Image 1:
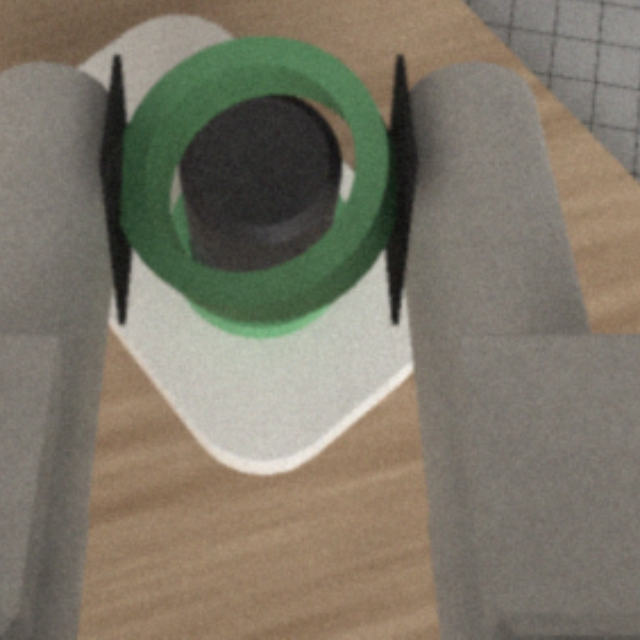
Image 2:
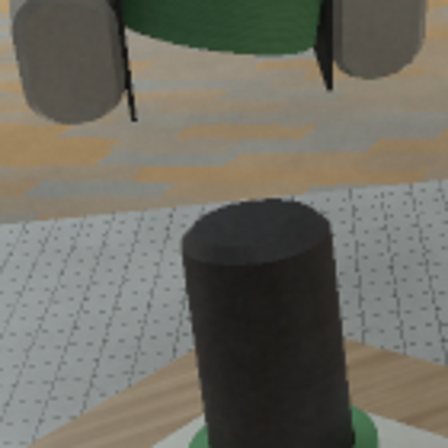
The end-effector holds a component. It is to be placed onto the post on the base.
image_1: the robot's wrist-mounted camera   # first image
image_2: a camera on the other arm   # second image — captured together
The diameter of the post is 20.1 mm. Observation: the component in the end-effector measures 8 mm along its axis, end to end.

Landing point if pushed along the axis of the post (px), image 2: (236, 194)
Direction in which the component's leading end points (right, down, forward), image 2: [-0.16, 0.96, 0.24]
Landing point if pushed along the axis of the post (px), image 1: (267, 252)
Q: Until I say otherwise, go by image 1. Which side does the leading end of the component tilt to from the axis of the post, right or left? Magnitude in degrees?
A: 14.9° right
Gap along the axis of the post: 24 mm
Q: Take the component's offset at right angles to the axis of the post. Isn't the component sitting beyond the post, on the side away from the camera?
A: No
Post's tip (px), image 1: (260, 159)
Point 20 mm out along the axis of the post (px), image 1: (260, 97)
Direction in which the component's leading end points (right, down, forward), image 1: [0.26, 0.36, 0.90]
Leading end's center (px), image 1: (268, 190)
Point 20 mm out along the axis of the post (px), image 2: (236, 76)
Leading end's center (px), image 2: (215, 31)
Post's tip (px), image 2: (254, 221)
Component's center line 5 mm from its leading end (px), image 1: (255, 174)
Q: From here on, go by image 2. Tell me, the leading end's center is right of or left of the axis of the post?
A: Left
